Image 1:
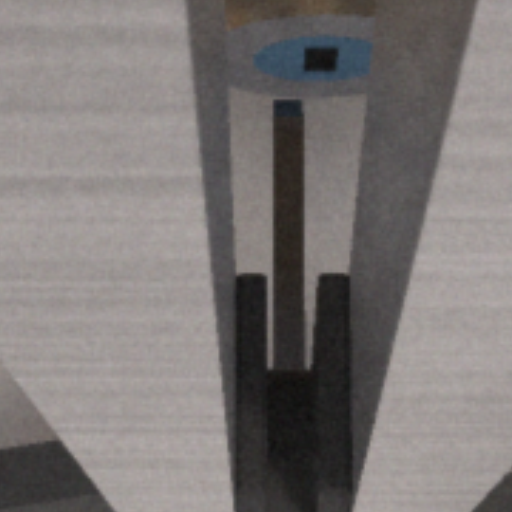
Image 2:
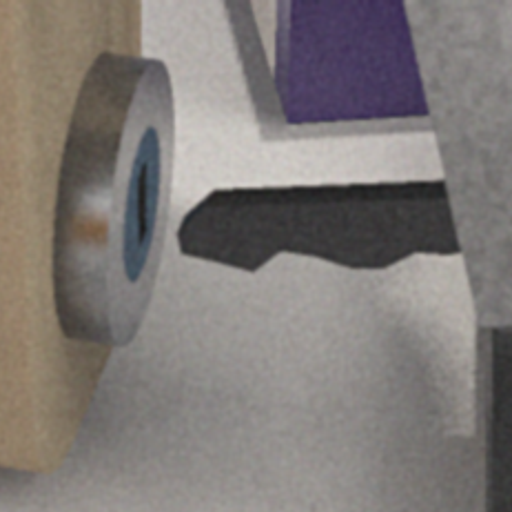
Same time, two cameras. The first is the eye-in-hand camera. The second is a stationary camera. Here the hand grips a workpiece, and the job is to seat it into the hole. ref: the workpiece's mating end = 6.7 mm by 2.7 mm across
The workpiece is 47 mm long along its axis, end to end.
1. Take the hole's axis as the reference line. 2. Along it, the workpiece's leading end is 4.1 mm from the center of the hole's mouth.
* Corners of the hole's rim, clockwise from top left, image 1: [304, 46], [339, 46], [336, 71], [303, 71]
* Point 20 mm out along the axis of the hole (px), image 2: [382, 238]
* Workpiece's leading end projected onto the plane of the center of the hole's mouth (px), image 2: [132, 227]
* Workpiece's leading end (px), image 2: [182, 234]
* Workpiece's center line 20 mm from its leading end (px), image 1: [288, 306]
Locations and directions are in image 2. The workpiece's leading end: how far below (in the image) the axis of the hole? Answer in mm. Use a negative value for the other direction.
1.9
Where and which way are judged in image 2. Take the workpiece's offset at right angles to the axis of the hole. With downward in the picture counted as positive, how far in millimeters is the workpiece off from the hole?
+1.9 mm
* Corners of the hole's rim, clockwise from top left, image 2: [146, 157], [146, 230], [137, 251], [136, 178]
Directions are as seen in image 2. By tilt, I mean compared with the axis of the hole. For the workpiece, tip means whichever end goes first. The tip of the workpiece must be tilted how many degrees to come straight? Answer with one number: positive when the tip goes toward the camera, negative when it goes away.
+7°
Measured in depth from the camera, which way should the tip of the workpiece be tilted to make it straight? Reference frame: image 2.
Toward the camera
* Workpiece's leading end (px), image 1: [288, 104]
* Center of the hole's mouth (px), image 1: [320, 59]
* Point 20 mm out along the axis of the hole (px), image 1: [323, 273]
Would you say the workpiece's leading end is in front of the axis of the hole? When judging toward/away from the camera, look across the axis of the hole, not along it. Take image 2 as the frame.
Yes
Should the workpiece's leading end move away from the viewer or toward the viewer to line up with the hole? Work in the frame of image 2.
Away
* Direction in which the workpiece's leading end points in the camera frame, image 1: [0.00, -0.97, 0.26]
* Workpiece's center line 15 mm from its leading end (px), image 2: [363, 228]
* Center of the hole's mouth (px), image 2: [141, 204]
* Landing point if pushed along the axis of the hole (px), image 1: [287, 60]
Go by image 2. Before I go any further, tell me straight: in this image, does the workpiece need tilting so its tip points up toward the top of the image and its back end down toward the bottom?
Yes
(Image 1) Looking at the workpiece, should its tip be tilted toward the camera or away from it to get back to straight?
toward
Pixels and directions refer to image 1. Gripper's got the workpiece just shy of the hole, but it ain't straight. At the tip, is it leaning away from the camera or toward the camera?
Away
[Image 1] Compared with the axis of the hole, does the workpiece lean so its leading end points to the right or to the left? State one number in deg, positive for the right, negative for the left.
0
